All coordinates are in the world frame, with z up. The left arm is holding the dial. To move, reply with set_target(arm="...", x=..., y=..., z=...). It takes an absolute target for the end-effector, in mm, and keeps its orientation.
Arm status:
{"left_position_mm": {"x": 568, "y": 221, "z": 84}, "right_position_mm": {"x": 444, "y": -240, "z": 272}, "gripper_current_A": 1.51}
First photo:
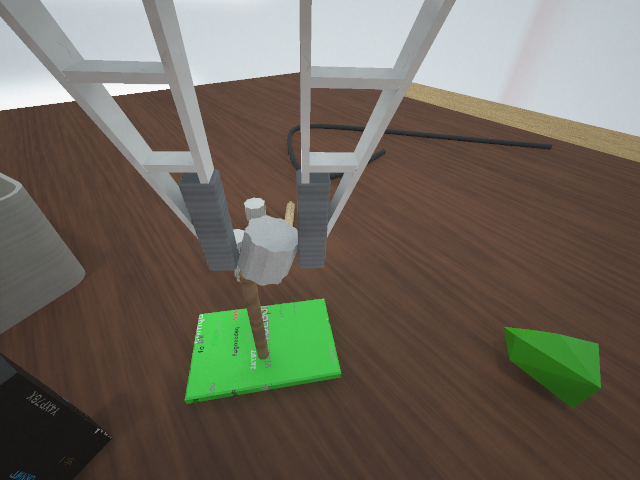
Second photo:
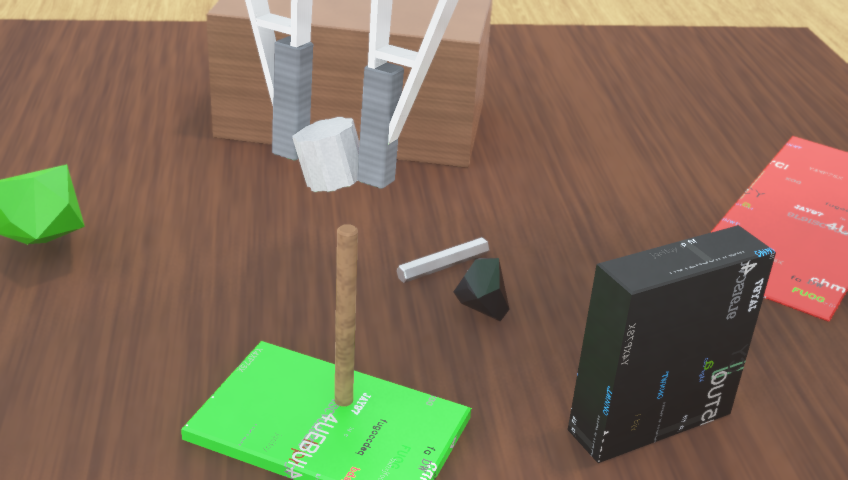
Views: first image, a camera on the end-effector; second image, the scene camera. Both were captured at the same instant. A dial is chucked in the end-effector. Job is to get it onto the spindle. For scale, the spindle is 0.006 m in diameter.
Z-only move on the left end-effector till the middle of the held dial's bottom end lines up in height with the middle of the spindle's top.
set_target(arm="left", x=568, y=221, z=74)

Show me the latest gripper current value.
1.51 A
